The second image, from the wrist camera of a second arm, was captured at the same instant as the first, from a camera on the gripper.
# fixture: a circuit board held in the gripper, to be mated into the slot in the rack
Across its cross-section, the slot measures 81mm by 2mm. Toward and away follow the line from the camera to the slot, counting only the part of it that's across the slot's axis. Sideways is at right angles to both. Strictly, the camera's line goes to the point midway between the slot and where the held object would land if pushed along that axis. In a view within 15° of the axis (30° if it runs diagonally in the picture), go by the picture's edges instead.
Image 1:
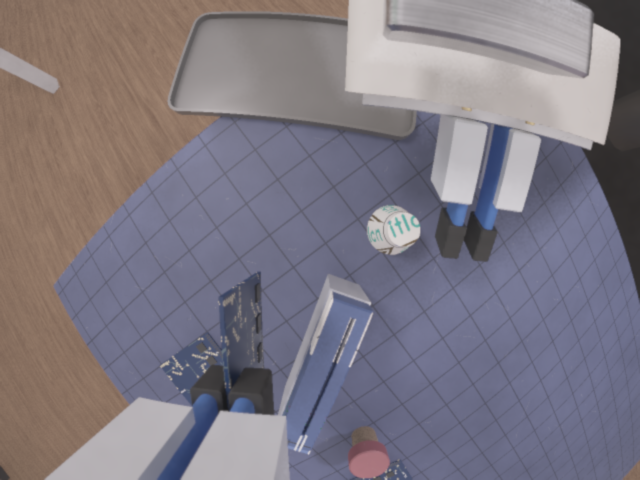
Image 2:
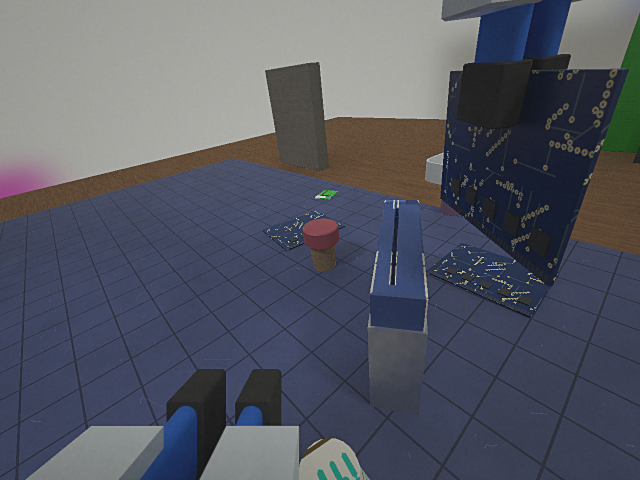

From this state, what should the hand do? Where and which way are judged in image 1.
Twist the circuit board 20.1° clockwise, as seen from its rear end. Shift the circuit board 36.5 mm right and 17.5 mm away from the camera. Then slide it straight in.
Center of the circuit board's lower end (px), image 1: [261, 350]
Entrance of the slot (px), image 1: [326, 383]
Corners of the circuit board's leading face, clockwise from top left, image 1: [257, 275], [261, 275], [267, 414], [264, 413]
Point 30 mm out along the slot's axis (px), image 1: [326, 412]
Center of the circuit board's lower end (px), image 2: [481, 231]
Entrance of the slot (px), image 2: [395, 238]
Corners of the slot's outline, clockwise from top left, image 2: [395, 208], [398, 208], [394, 282], [390, 282]
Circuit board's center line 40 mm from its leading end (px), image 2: [496, 142]
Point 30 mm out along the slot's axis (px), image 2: [396, 186]
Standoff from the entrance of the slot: 11.9 mm
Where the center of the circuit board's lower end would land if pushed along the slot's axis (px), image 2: [477, 252]
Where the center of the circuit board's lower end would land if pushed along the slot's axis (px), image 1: [266, 342]
